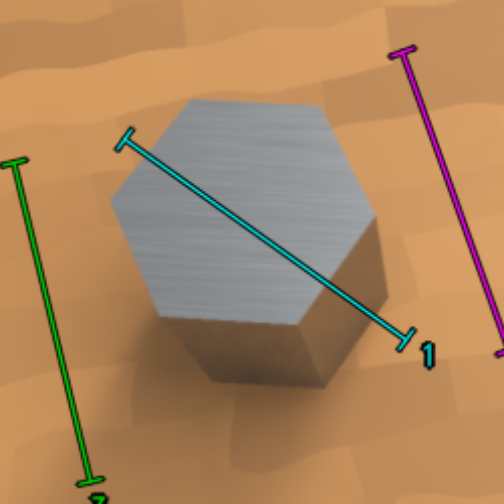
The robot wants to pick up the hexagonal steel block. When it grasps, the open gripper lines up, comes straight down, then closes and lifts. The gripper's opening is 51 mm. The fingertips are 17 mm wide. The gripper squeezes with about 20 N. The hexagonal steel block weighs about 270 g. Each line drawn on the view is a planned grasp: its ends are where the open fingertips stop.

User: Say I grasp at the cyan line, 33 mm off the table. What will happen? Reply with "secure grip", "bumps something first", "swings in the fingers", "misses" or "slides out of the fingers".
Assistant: secure grip
